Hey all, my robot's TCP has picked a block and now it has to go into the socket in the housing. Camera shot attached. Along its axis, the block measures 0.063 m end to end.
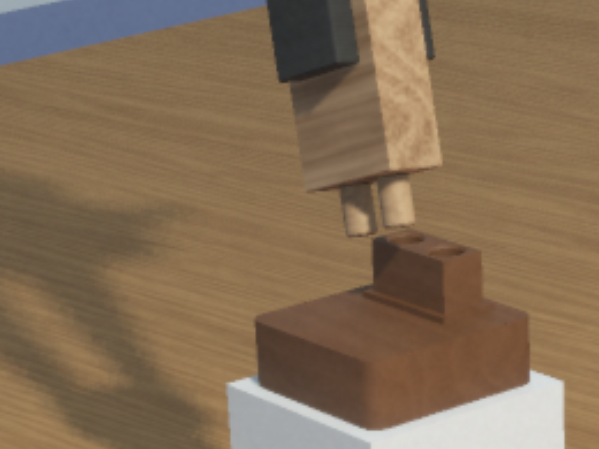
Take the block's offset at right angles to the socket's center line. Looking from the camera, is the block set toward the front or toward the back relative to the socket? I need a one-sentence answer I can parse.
It is set toward the front.
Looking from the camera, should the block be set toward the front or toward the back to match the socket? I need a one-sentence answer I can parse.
It should be set toward the back.
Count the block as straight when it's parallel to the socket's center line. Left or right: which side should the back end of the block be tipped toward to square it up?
Right
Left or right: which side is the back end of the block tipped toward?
Left
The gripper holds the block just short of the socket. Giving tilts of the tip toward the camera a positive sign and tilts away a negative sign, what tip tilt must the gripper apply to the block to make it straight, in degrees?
-19°
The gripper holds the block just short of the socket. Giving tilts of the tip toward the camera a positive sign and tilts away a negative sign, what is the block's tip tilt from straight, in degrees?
+19°
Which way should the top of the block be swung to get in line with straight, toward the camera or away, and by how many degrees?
Toward the camera, 19°
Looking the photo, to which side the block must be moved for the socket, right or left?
Right
